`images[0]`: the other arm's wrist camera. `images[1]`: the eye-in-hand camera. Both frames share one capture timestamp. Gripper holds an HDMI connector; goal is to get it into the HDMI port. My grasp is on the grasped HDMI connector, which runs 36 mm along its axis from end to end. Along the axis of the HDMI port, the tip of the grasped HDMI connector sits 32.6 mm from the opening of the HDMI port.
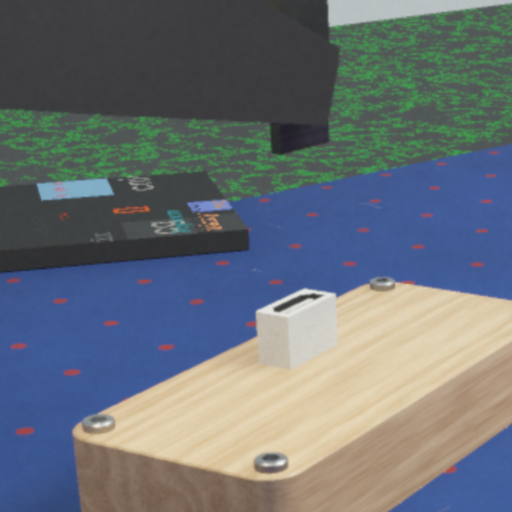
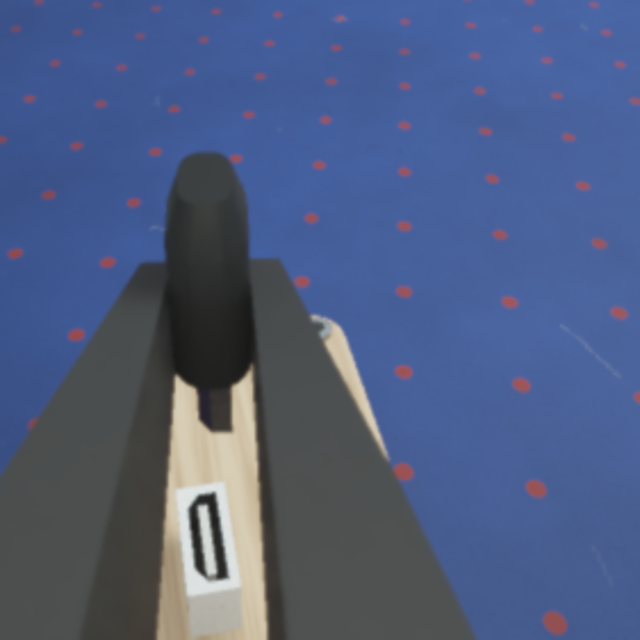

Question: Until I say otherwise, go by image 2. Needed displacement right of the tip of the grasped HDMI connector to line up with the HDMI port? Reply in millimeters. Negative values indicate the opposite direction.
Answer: -2.4

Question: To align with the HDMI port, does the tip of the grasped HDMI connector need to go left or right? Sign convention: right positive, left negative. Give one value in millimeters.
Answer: -2.4

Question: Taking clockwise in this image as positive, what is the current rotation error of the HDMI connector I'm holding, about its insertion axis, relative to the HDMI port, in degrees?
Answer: +8°

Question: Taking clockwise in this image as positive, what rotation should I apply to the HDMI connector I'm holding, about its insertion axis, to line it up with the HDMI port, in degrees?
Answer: -8°

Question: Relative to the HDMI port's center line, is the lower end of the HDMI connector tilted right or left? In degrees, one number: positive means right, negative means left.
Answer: 0
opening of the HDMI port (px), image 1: [296, 302]
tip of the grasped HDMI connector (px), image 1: [297, 147]
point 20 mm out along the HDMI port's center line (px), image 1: [291, 208]
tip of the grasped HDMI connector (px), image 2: [215, 390]
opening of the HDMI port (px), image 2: [206, 535]
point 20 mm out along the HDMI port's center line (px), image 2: [201, 452]
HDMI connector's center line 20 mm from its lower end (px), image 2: [209, 279]
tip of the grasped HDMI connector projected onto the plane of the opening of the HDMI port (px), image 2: [222, 534]
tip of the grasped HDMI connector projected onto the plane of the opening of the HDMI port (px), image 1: [305, 304]
